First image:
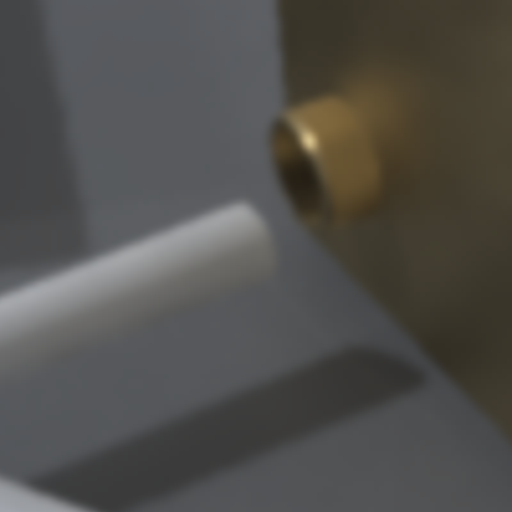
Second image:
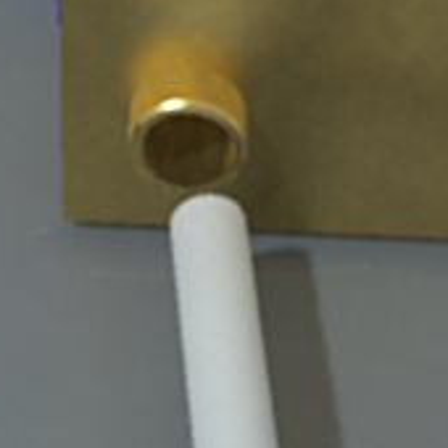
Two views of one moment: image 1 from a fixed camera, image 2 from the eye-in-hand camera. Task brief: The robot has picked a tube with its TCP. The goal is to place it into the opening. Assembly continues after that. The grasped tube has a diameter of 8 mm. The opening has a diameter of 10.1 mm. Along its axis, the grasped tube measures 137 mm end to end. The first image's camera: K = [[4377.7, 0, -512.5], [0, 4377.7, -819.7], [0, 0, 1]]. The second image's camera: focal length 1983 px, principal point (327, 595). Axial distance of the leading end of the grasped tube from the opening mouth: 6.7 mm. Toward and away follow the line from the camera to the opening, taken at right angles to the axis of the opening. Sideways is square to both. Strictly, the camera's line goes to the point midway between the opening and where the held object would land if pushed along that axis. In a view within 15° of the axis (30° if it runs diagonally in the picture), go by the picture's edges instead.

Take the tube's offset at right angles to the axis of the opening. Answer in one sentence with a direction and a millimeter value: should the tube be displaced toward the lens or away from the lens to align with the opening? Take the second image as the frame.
It should be displaced 4.5 mm toward the lens.
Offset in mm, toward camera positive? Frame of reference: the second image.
-4.5 mm
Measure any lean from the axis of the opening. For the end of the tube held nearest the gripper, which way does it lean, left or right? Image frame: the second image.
right
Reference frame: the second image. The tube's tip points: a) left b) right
a
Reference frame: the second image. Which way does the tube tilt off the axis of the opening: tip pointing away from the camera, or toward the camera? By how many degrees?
0 degrees
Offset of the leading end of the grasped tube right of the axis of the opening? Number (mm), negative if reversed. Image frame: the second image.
2.1
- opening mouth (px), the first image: (298, 174)
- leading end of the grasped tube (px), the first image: (254, 241)
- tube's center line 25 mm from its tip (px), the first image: (44, 325)
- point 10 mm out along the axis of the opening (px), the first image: (211, 203)
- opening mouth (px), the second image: (188, 150)
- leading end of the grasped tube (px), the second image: (207, 224)
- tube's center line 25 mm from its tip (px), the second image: (228, 391)
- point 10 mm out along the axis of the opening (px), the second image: (187, 212)
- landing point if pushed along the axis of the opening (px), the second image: (207, 183)
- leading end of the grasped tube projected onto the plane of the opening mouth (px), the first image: (312, 221)
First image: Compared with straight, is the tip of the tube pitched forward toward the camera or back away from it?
The tip is pitched back away from the camera.
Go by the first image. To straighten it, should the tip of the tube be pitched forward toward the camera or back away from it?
The tip should be pitched forward toward the camera.
